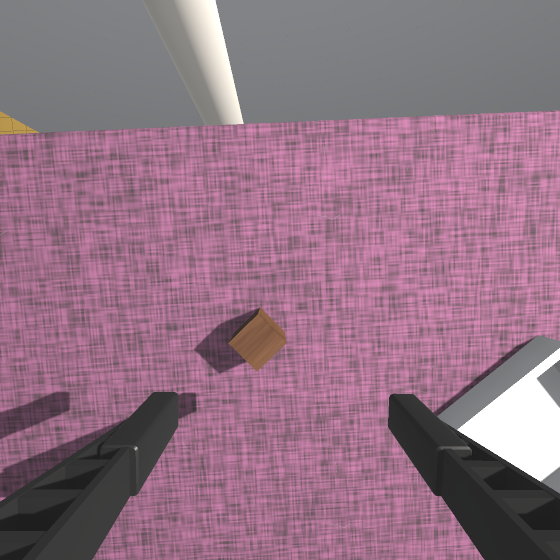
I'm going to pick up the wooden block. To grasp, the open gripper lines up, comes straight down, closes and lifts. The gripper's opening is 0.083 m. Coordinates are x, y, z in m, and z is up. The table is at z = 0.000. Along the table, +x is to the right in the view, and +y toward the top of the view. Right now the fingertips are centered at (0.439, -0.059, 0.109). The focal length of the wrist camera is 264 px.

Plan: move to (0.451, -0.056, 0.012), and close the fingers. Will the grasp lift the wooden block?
No.

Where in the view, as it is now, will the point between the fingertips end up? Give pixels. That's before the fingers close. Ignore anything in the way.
(295, 337)

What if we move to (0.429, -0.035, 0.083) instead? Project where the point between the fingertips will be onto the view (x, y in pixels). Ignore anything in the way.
(262, 335)

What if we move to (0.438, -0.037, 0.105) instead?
(282, 353)

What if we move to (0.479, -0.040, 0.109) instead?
(386, 363)

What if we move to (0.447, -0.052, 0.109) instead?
(304, 393)

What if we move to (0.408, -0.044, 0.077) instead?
(222, 348)

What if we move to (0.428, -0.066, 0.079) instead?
(261, 391)
